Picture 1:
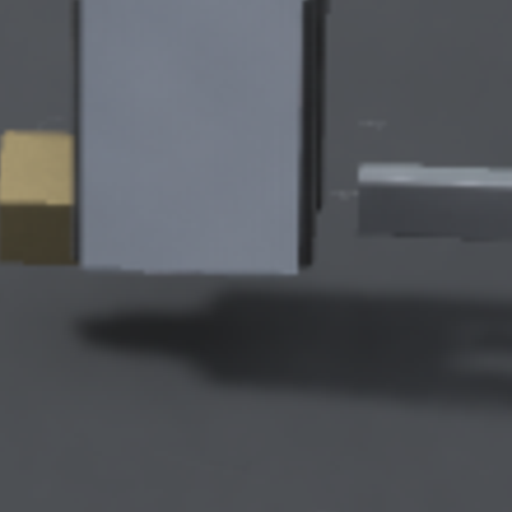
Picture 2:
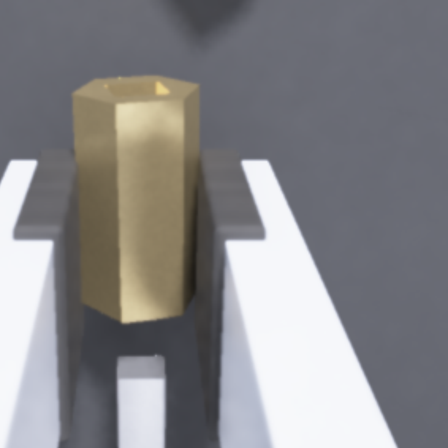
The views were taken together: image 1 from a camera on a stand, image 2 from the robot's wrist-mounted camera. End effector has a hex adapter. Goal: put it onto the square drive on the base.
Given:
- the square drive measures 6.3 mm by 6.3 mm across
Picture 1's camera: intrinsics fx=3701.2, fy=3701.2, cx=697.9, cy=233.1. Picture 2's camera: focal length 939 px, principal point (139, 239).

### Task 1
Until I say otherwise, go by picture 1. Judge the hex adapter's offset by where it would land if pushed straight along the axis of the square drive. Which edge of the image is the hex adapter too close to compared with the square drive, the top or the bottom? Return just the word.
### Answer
bottom
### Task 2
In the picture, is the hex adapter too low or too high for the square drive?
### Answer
It's too low in the picture.
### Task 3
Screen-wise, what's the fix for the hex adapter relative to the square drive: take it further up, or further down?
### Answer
Take it further up on the screen.
